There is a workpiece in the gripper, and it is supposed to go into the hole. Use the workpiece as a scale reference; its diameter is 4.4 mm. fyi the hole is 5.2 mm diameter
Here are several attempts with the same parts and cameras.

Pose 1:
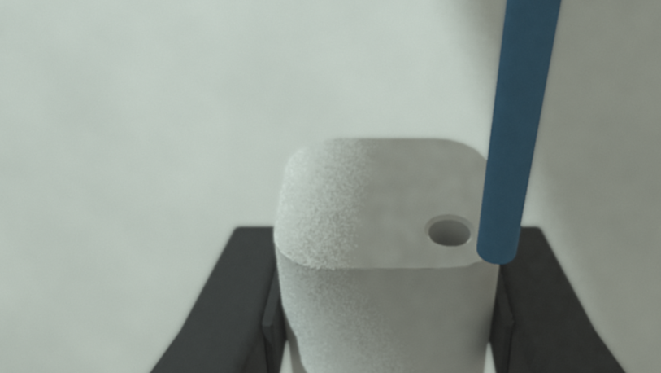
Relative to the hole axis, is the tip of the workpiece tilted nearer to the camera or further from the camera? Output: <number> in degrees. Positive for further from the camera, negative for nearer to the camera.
6
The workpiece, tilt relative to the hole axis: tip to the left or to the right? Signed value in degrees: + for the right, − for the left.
-1
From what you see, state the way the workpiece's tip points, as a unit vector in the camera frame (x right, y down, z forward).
[0.01, 0.72, 0.70]
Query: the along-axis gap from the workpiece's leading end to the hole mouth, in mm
4.0 mm

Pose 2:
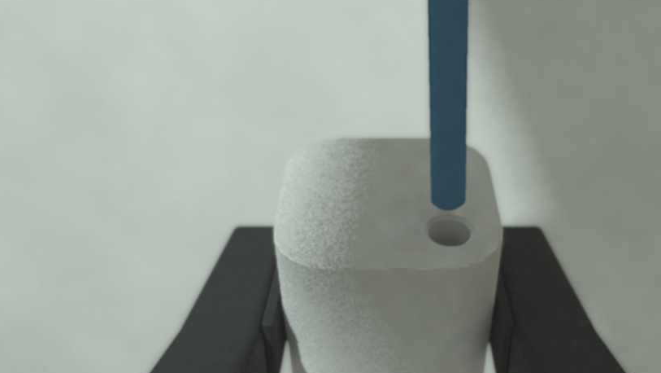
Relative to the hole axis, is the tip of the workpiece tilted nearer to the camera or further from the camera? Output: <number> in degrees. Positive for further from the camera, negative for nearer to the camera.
-5
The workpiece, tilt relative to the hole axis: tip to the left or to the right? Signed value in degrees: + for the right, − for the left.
3
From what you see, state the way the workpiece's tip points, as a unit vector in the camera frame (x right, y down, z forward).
[0.05, 0.84, 0.55]
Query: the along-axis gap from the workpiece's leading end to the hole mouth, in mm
1.9 mm

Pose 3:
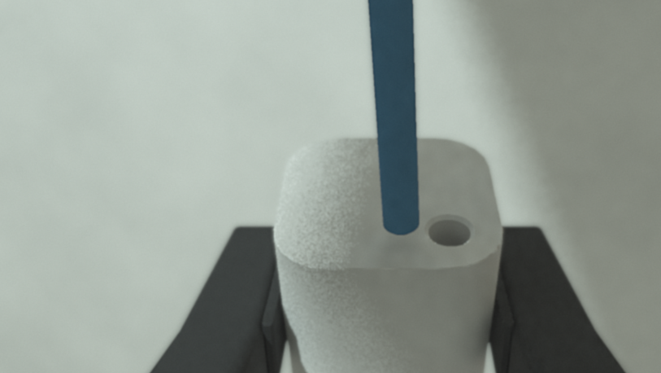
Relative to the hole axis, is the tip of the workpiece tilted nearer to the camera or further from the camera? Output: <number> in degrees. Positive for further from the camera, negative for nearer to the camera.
0
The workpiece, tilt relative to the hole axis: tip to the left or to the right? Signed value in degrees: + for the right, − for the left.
3
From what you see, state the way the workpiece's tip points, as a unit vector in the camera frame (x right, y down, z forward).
[0.05, 0.79, 0.61]
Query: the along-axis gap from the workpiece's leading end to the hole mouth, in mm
2.2 mm

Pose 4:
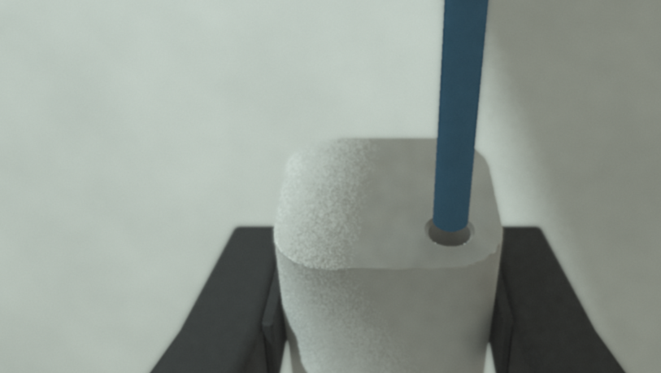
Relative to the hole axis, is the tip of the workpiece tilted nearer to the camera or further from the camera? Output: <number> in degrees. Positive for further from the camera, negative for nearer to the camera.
0
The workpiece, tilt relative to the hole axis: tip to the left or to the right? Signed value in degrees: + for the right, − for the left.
0
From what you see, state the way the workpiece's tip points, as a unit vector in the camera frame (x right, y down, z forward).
[0.00, 0.78, 0.62]
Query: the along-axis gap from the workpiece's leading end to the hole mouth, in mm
1.0 mm

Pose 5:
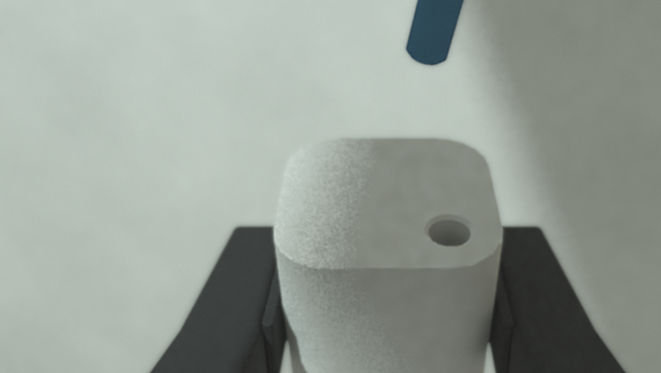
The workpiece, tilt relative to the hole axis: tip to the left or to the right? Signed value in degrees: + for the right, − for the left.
-12
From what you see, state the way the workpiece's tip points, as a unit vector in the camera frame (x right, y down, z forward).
[-0.21, 0.76, 0.61]
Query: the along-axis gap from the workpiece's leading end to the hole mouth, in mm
23.5 mm

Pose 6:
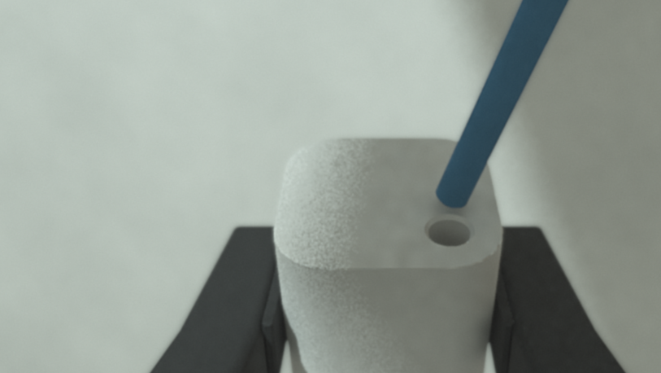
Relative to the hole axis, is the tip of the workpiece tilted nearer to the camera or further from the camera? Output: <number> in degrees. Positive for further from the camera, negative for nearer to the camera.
3
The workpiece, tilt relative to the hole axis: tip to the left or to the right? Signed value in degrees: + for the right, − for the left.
-17
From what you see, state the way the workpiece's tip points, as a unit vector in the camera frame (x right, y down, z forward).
[-0.28, 0.70, 0.66]
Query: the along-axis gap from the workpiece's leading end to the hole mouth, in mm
0.6 mm

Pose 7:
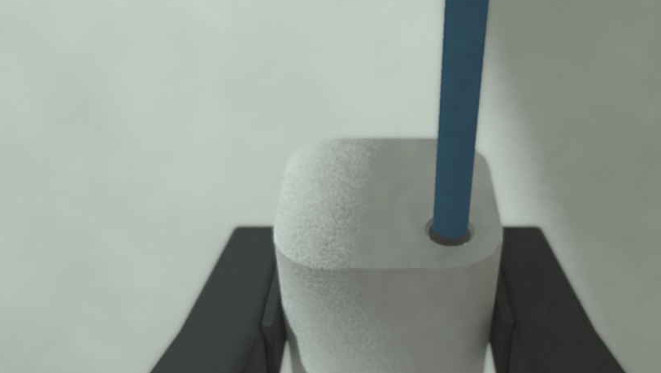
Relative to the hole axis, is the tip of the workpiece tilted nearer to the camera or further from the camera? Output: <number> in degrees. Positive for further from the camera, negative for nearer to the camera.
-1
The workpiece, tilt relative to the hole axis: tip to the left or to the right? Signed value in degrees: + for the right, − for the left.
0
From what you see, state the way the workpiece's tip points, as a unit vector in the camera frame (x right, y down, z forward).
[0.00, 0.79, 0.61]
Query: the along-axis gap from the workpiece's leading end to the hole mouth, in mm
0.2 mm

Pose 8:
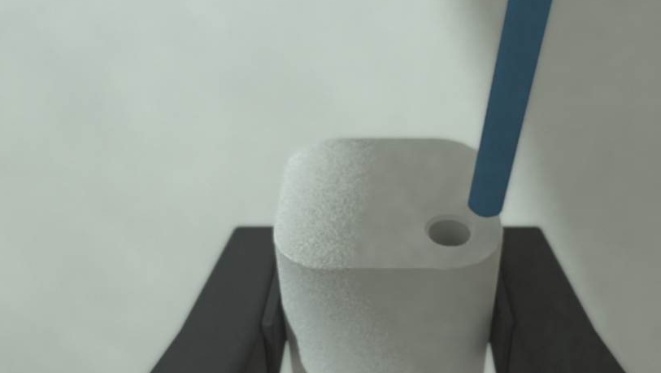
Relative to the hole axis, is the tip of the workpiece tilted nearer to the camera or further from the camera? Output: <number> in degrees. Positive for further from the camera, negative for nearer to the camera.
-2
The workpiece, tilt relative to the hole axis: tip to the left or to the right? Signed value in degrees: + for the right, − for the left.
-5
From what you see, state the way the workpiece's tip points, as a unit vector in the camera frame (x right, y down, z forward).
[-0.09, 0.79, 0.61]
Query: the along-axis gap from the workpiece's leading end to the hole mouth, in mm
2.5 mm
